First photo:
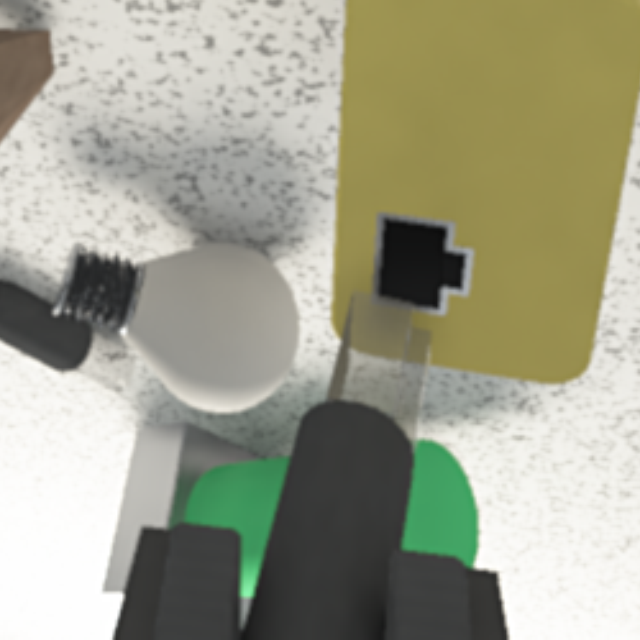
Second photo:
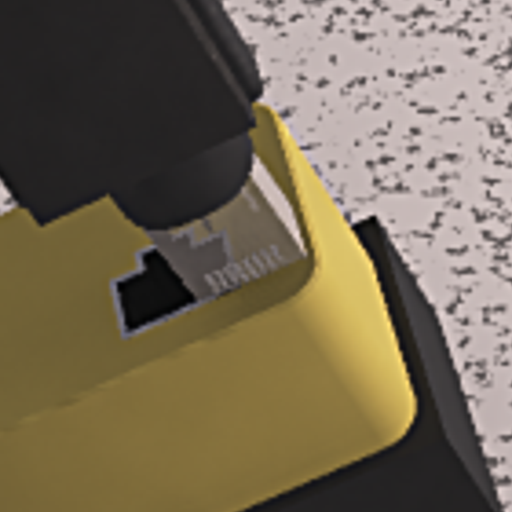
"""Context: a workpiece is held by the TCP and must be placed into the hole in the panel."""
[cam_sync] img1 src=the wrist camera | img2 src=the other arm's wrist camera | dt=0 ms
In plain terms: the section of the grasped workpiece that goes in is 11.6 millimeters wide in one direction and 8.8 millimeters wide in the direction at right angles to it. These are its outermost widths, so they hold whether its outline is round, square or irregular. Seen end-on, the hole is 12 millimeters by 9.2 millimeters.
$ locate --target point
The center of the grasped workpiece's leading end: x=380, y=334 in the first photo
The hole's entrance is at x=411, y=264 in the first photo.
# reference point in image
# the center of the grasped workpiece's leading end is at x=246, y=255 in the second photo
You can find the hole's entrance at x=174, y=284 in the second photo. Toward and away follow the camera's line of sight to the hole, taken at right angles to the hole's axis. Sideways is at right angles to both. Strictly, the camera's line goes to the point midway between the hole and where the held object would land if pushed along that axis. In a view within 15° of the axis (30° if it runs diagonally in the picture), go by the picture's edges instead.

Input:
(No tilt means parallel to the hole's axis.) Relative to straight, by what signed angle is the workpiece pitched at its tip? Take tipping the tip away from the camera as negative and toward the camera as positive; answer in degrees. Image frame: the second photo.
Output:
-5°
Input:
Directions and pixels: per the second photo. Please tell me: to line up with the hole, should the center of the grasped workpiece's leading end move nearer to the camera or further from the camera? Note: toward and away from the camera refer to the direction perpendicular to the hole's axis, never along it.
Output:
further
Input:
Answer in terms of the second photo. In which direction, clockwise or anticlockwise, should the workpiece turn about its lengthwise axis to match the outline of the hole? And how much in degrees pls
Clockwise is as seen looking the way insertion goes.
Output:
0°
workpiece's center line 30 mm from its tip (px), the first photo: x=324, y=595
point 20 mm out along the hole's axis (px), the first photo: x=402, y=418
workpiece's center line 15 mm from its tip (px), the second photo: x=187, y=175
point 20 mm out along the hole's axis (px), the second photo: x=88, y=165
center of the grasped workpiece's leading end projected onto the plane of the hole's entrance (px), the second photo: x=256, y=270
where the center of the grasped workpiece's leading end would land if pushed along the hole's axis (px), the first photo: x=382, y=317
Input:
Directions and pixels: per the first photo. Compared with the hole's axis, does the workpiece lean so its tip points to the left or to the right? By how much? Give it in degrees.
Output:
right, 5°
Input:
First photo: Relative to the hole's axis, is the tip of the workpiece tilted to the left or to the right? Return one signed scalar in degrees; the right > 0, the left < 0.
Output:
5
